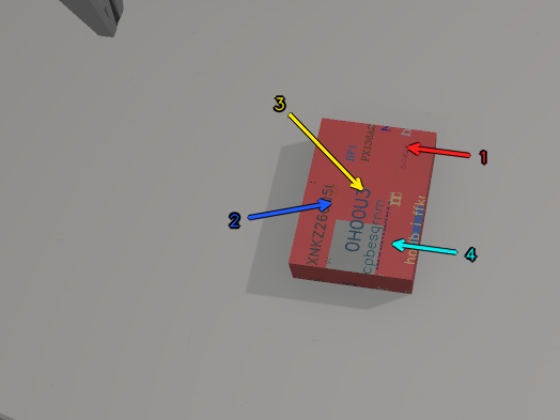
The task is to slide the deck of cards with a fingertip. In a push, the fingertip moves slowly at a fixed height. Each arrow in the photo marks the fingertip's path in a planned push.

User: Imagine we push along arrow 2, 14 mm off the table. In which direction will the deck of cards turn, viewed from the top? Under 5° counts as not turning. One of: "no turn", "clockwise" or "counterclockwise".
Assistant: no turn
